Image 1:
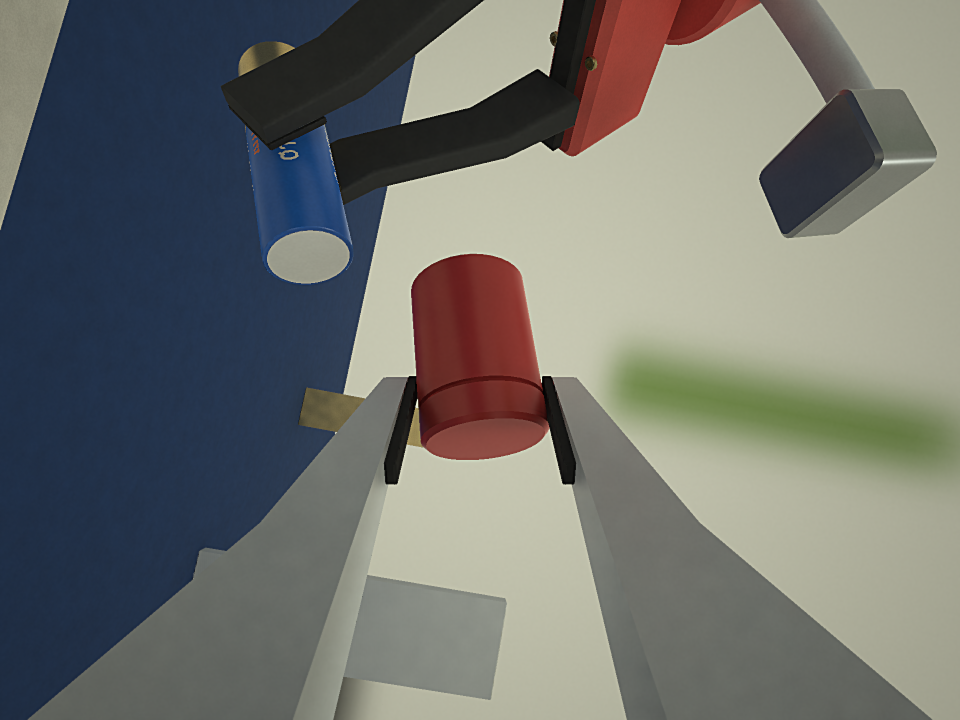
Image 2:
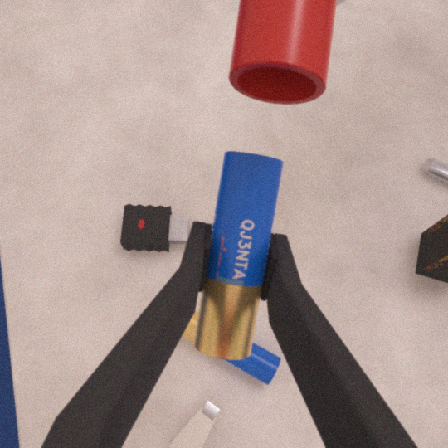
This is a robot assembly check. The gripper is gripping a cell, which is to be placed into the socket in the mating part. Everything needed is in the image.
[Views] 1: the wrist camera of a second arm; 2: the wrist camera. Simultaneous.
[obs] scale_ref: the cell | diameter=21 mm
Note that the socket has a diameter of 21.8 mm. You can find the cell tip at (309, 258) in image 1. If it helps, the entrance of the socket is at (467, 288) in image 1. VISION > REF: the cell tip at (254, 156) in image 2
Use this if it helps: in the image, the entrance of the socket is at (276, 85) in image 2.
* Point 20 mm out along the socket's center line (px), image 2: (266, 156)
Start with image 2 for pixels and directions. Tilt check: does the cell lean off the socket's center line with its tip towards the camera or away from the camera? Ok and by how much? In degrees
10 deg towards
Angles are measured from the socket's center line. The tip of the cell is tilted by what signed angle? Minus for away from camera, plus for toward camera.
+10°
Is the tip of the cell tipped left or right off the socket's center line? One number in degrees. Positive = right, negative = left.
2
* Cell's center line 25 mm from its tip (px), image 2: (242, 226)
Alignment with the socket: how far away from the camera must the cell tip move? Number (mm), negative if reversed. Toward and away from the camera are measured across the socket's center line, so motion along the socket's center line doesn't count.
-36.6
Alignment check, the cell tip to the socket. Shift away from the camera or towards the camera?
Towards
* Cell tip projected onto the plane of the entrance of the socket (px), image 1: (307, 295)
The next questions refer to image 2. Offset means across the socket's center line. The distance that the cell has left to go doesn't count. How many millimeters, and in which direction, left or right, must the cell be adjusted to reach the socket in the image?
3.8 mm, right
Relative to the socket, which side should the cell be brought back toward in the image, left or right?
Right
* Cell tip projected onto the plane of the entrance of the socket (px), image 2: (258, 127)
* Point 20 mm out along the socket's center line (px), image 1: (459, 224)
